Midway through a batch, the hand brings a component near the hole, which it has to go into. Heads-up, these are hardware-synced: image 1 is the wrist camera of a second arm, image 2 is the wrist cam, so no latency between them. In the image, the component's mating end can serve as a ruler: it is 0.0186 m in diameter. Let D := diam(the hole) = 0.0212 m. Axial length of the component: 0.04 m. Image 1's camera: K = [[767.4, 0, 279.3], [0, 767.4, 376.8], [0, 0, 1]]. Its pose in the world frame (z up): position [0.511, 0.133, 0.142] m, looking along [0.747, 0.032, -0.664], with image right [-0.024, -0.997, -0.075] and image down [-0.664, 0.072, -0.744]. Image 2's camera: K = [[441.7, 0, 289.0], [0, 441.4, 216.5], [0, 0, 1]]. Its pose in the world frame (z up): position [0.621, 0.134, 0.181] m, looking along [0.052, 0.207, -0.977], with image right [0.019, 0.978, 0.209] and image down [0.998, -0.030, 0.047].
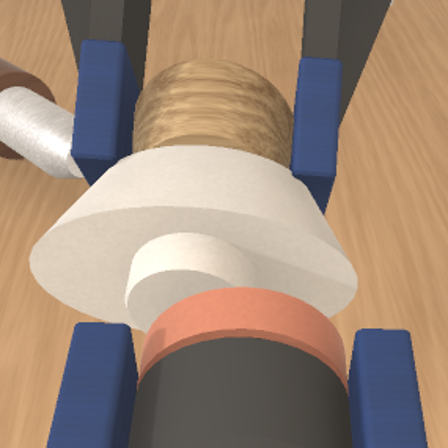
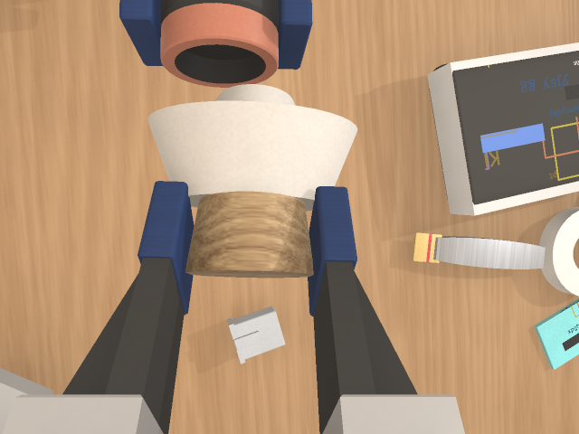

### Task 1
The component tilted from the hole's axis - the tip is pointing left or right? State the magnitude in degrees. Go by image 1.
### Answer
2° left
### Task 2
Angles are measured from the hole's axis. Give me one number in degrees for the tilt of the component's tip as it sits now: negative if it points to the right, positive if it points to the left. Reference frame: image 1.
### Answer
+2°
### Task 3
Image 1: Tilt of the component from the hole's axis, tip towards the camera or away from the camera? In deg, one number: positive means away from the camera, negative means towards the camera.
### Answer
5
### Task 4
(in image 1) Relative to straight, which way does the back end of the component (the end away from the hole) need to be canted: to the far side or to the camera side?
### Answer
Far side
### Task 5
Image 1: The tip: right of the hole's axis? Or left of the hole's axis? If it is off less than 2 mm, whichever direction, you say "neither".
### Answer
left
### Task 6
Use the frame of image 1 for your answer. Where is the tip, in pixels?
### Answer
[189, 312]
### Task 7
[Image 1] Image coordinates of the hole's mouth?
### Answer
[244, 358]
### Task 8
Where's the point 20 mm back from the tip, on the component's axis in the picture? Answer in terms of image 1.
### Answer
[203, 214]
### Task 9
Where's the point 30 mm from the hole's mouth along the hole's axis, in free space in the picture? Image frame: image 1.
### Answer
[249, 218]
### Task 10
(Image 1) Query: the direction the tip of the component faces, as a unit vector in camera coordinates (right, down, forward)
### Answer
[-0.04, 0.82, -0.58]
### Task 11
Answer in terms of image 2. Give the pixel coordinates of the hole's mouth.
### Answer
[220, 66]
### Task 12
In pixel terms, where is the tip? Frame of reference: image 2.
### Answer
[255, 102]
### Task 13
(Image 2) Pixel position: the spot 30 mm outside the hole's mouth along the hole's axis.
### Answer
[221, 192]
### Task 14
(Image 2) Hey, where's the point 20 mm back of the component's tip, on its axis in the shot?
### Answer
[253, 184]
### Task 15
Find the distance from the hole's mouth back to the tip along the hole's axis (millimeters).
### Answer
8.6
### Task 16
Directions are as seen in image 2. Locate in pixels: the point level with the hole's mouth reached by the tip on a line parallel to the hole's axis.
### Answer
[255, 66]
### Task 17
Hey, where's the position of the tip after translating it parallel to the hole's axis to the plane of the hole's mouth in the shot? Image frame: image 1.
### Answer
[184, 357]
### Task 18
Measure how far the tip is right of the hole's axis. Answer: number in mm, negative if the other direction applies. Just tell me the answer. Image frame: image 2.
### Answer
8.0
